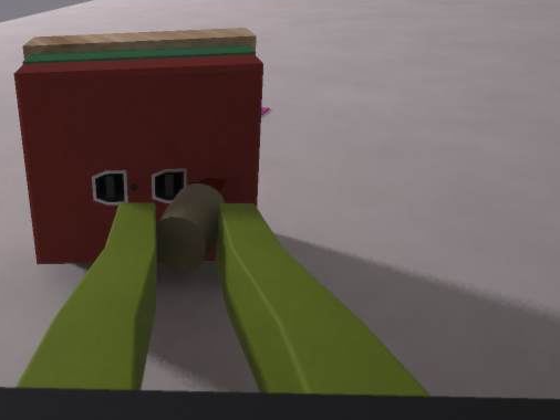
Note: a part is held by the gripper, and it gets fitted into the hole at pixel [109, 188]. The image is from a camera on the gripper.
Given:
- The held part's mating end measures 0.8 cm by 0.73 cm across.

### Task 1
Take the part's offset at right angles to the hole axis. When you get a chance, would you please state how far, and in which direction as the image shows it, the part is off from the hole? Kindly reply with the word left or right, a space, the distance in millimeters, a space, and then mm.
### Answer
right 28.1 mm
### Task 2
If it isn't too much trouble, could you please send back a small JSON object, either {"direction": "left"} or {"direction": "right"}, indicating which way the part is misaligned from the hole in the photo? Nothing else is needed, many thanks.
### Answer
{"direction": "right"}
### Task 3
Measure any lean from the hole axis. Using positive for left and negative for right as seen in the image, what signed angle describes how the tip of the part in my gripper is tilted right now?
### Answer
-21°
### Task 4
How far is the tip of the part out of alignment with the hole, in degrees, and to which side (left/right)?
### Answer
21 degrees, right
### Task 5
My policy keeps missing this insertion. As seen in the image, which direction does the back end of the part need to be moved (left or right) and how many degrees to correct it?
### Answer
Right, 21 degrees
